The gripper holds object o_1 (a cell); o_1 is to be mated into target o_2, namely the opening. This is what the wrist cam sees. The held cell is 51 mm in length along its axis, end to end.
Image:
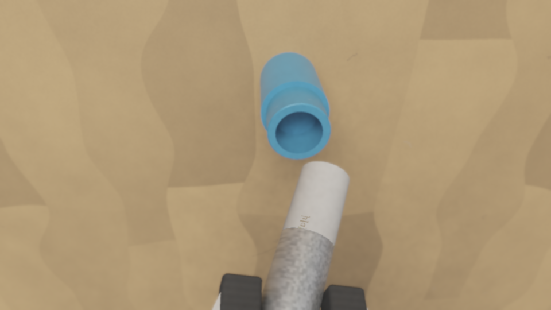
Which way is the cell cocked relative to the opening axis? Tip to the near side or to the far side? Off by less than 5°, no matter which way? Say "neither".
near side
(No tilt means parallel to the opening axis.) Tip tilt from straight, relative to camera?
19° toward the camera.
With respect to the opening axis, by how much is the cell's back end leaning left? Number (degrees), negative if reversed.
25
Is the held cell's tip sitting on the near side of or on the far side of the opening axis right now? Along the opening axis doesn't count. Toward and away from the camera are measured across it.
far side
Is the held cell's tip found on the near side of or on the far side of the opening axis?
far side
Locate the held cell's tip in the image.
(325, 174)
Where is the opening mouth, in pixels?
(299, 133)
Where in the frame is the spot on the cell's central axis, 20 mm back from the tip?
(308, 237)
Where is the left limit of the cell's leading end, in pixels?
(302, 171)
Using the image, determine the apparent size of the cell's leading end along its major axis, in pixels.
49
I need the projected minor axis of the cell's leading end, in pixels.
25
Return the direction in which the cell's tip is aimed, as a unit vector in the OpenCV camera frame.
[0.30, -0.80, 0.52]
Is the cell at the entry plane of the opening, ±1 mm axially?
no
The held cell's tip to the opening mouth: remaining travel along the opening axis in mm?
22.0 mm
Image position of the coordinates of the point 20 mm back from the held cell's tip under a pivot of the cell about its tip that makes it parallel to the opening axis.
(338, 222)
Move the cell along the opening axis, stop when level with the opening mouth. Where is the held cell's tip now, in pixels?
(315, 137)
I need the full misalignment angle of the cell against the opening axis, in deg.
31
